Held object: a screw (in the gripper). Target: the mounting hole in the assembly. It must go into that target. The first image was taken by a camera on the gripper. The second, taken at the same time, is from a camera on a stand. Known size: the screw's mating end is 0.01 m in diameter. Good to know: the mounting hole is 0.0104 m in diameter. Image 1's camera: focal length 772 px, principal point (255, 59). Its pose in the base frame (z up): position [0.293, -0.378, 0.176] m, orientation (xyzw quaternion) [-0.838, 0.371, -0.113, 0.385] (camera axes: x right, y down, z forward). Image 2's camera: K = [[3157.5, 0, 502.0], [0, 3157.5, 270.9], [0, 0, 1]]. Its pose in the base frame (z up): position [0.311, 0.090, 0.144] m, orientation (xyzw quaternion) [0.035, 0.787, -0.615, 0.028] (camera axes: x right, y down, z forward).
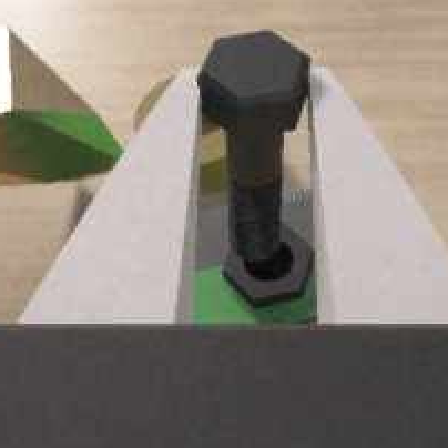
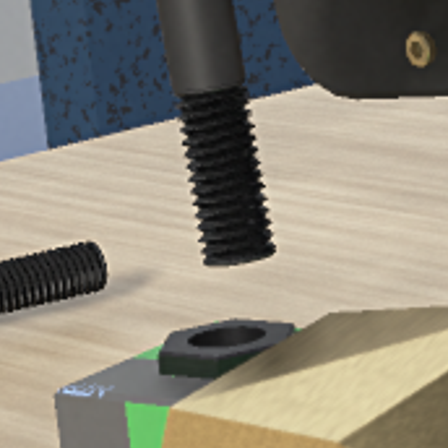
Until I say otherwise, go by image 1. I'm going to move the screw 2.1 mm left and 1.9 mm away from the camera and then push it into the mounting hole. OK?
Not yet. That move goes the wrong way. Tilt the screw's tail end 5 deg left, pivoting on its leading end. Shift the screw 2.1 mm right and 1.9 mm away from the camera. Then guide it straight in.
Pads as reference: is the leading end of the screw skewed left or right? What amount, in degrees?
0 deg
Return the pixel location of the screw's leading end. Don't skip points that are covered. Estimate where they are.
(254, 240)
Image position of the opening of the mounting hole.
(268, 259)
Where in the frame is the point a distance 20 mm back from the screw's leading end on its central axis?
(254, 174)
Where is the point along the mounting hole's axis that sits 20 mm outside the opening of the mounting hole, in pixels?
(259, 200)
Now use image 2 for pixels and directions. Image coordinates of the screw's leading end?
(240, 259)
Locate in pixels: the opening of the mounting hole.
(226, 337)
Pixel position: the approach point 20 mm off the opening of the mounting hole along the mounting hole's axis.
(210, 187)
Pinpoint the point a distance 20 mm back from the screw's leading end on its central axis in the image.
(213, 107)
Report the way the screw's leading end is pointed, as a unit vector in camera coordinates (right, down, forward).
[0.16, 0.97, 0.18]
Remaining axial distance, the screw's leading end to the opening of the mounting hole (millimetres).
10.2 mm
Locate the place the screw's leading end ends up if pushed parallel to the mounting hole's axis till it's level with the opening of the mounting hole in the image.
(248, 334)
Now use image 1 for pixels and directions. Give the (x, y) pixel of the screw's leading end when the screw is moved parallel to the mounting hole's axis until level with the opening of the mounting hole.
(259, 269)
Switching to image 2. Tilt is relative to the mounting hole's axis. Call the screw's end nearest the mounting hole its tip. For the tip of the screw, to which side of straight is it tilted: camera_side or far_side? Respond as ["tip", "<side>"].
["tip", "camera_side"]
